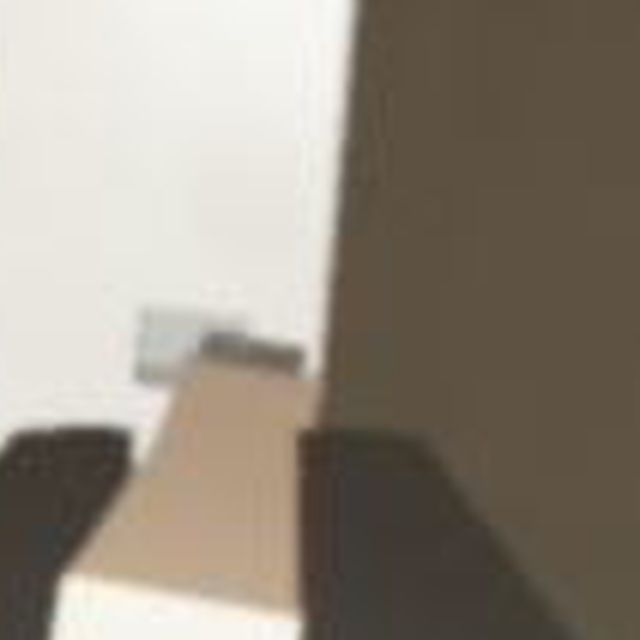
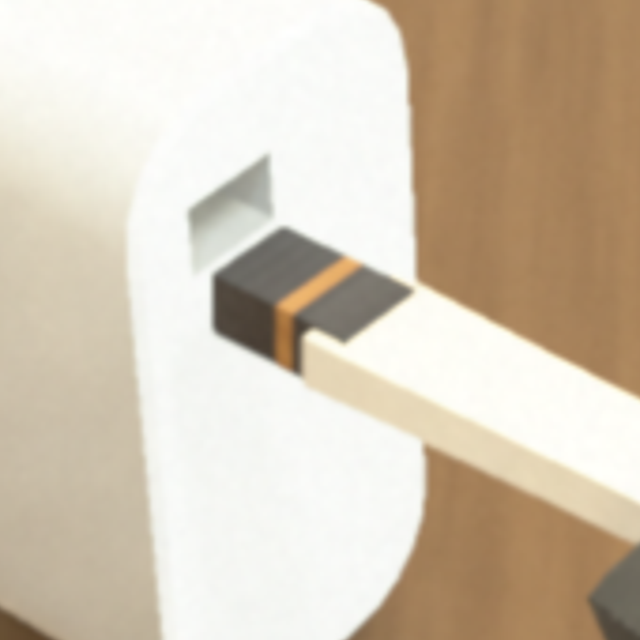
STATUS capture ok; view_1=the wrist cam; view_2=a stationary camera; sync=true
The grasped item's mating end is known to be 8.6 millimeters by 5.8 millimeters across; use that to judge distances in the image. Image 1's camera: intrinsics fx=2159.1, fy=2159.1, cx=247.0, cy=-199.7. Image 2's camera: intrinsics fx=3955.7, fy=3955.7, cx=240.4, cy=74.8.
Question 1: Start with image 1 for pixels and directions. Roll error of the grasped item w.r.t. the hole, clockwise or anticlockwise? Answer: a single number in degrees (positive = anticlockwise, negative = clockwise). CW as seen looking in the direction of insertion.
-3.9
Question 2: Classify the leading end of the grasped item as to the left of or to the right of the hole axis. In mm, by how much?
Right, 5 mm
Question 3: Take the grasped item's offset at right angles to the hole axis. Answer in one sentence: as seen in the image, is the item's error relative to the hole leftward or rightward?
Its error is rightward.
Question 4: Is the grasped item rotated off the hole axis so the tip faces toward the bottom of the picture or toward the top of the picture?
Down
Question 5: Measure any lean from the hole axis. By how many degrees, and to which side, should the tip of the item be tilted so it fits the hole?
2.0° to the left
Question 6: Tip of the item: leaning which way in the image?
Right
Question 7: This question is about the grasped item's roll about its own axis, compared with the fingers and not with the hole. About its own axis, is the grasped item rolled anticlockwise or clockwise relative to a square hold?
Clockwise
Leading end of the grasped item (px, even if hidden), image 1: (252, 371)
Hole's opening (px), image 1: (192, 351)
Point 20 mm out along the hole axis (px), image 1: (182, 398)
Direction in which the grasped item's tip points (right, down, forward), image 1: [0.05, 0.10, 0.99]
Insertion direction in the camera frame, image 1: [0.01, 0.07, 1.00]
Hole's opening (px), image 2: (231, 214)
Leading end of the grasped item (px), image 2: (245, 277)
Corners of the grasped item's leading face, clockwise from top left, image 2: (211, 272), (279, 225), (279, 282), (211, 329)
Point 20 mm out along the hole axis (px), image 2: (423, 311)
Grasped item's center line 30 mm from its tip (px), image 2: (556, 431)
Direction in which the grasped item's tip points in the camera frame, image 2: [-0.76, -0.35, 0.54]
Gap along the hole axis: 6 mm
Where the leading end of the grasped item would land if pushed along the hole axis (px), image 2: (186, 246)
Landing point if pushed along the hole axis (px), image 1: (252, 356)
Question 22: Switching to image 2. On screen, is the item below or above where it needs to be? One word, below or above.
below
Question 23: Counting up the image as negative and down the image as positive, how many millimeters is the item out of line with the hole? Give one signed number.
+4 mm
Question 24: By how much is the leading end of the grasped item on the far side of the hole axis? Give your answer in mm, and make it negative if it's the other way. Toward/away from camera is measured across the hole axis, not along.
-4
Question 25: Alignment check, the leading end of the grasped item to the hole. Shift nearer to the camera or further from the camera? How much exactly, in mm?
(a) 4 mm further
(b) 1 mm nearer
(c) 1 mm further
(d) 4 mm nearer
a
